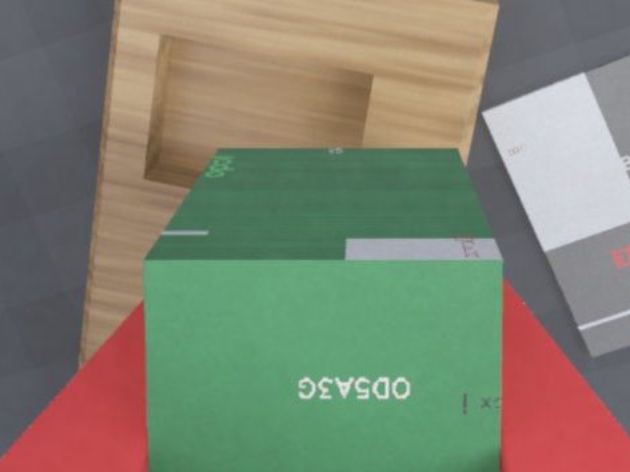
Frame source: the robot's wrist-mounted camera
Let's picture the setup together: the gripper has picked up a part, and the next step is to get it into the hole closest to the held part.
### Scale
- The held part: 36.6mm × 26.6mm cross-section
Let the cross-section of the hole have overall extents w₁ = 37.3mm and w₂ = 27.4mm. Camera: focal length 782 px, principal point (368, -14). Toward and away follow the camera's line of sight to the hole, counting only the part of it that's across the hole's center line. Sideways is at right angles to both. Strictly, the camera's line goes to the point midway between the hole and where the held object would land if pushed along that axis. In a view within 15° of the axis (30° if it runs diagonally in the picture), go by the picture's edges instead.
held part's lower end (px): (338, 232)
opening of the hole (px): (255, 128)
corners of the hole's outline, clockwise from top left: (159, 33), (374, 74), (348, 222), (143, 179)
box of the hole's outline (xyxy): [143, 33, 374, 222]
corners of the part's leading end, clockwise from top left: (218, 147), (457, 147), (456, 315), (221, 315)
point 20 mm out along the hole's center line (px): (221, 178)
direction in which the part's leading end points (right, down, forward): [0.00, -0.08, 1.00]
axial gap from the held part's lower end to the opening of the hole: 15 mm
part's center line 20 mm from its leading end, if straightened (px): (316, 308)
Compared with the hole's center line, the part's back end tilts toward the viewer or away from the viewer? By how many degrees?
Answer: 8.5 degrees toward
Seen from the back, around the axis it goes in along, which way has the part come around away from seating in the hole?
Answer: Counterclockwise
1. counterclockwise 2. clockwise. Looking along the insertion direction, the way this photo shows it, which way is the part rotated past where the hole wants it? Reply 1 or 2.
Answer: 1
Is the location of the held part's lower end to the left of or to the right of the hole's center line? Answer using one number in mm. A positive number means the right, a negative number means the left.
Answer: 19
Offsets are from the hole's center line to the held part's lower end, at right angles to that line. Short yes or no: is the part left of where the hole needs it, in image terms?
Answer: No
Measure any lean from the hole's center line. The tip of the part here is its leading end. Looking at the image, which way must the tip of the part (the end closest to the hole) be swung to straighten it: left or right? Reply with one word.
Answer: right
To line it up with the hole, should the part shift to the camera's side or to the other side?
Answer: the camera's side
